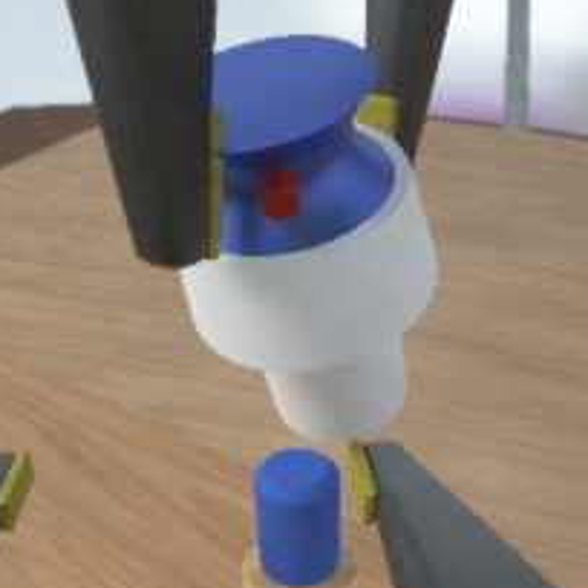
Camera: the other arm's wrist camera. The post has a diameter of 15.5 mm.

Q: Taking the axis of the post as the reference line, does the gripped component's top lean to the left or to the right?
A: left

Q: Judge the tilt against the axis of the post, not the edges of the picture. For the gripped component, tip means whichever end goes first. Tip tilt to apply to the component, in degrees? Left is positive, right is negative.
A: +10°

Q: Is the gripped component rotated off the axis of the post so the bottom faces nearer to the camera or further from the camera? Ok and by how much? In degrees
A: 18 deg further

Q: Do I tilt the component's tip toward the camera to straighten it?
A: Yes.

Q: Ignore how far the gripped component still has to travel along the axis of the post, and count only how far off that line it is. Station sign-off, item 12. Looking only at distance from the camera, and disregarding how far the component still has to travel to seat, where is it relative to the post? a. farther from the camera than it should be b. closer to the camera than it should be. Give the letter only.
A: b

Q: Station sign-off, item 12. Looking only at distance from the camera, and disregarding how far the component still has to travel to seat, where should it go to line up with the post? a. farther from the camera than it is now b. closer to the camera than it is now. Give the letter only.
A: a

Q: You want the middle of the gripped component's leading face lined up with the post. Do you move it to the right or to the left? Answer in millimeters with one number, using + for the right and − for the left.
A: -7.7

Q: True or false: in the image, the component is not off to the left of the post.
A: True
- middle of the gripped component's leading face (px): [341, 389]
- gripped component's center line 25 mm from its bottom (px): [310, 272]
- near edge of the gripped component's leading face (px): [347, 442]
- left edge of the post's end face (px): [263, 467]
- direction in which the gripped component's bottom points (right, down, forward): [0.27, 0.56, 0.79]
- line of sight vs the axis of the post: 52 deg
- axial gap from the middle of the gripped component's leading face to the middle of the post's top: 18.4 mm
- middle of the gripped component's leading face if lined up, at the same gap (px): [292, 376]
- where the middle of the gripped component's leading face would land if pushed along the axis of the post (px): [341, 480]
